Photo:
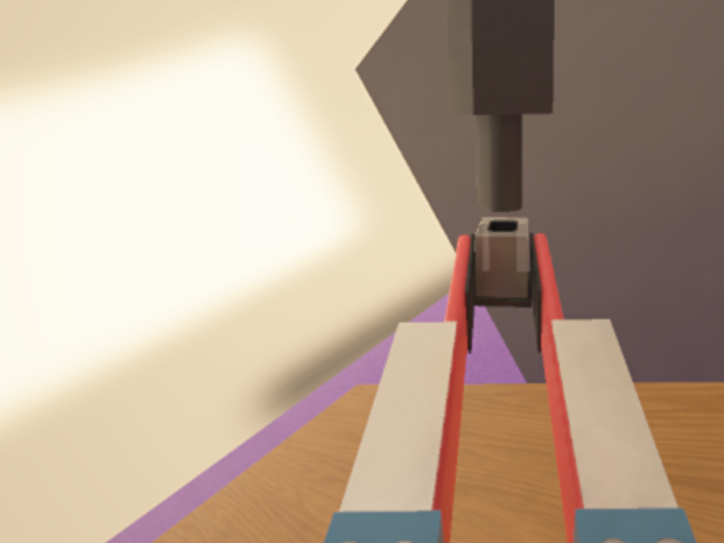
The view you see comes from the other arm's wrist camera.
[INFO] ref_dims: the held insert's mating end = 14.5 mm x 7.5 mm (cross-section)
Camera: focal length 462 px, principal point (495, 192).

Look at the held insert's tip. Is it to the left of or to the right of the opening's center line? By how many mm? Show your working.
Tip at (498, 205), opening at (503, 225)
Gap along the axis ≈ 19.1 mm
Pushed straight in, it lands at (499, 283)
Its miss has a component of 4.1 px left
Scale that way ≈ 3.36 px/mm
Offset = 4.1 / 3.36 = 1.2 mm
So: 1.2 mm left

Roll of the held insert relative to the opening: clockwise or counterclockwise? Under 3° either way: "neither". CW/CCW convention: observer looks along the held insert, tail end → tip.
counterclockwise

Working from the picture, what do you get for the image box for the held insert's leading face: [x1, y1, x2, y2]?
[475, 199, 524, 213]

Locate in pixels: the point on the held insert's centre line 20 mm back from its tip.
(498, 118)

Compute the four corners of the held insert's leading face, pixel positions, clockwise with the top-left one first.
(475, 201), (503, 199), (524, 210), (493, 213)

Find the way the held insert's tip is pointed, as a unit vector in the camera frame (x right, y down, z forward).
[0.01, 0.98, 0.18]

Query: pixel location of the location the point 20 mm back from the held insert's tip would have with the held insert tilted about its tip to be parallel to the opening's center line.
(498, 118)
